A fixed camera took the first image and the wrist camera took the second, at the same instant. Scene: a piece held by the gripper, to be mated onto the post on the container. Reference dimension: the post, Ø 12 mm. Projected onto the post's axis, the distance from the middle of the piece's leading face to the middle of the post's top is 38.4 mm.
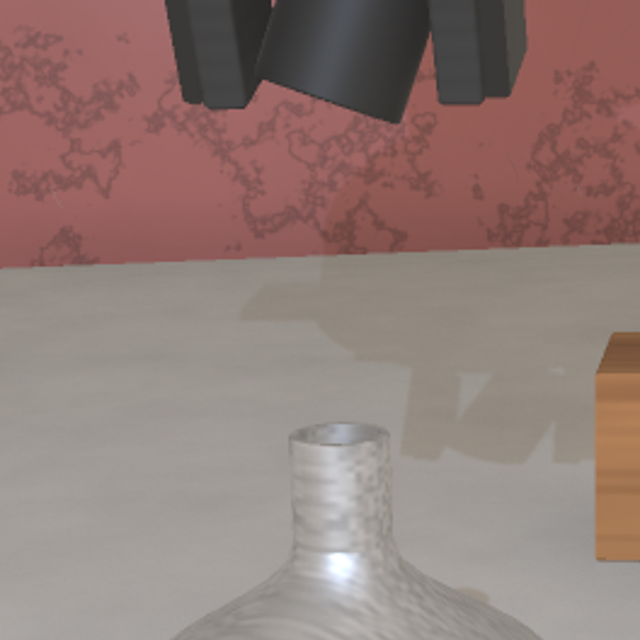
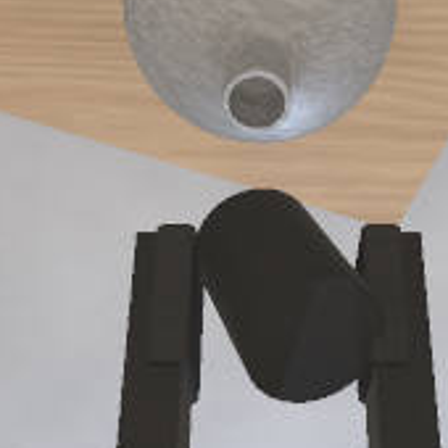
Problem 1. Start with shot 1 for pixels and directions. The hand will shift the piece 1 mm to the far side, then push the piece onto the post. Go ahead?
No. Swing the piece's back end 21° left and 4° to the near side, pivoting on its leading end. Then make that move, and slide it straight on.

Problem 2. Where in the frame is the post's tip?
(338, 433)

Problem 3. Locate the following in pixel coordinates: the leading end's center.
(326, 100)

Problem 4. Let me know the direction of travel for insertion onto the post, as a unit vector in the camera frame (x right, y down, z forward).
[0.04, 0.95, 0.31]

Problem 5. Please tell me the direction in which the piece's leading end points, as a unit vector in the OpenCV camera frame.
[-0.32, 0.92, 0.23]

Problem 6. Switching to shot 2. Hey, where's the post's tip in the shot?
(256, 103)

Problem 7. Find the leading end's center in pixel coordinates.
(253, 245)

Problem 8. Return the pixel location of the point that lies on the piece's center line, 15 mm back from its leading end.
(290, 301)

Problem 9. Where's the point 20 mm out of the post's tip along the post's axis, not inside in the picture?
(254, 167)

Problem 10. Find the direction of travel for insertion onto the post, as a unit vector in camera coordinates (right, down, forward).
[0.00, -0.69, 0.72]

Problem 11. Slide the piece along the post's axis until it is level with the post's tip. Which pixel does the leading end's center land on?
(258, 106)

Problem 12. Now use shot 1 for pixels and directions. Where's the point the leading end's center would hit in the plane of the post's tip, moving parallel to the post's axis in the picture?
(340, 435)

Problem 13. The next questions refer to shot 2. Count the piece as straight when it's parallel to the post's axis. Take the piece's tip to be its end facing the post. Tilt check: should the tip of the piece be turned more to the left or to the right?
right

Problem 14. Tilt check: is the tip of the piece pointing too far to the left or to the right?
left
